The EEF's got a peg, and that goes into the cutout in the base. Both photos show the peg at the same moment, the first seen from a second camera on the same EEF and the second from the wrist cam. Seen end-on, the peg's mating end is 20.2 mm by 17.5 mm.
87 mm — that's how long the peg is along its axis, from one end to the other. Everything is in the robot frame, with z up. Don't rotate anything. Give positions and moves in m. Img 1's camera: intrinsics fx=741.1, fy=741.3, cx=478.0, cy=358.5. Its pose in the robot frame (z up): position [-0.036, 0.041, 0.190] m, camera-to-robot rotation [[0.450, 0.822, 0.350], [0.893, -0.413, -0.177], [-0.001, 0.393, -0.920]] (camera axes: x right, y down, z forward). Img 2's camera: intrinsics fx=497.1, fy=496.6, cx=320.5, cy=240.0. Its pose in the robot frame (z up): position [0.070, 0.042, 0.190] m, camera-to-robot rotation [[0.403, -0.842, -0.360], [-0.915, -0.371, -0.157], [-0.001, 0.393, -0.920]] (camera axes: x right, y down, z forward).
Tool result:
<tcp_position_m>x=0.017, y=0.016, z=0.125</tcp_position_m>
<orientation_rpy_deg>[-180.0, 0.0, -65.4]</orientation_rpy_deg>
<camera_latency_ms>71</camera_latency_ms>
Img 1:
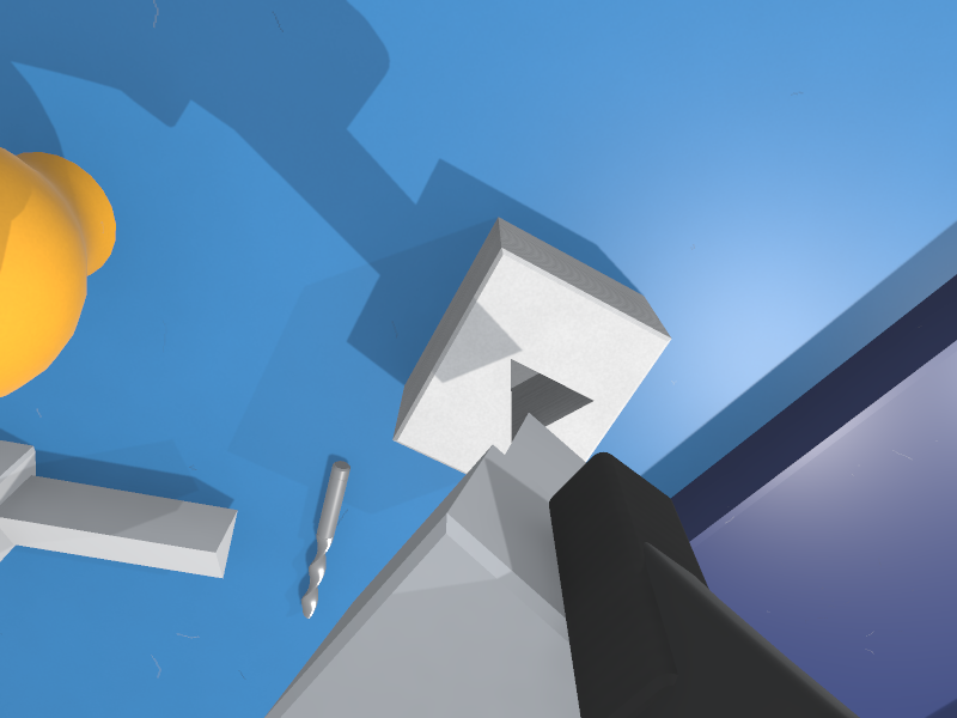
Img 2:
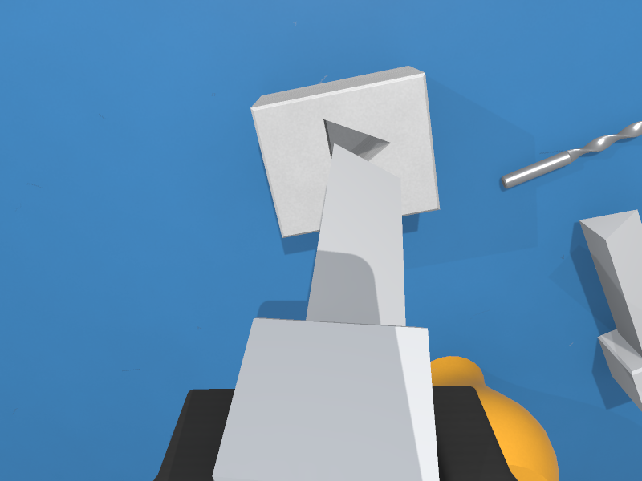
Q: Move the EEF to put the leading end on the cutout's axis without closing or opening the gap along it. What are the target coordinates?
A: x=0.017, y=0.016, z=0.125
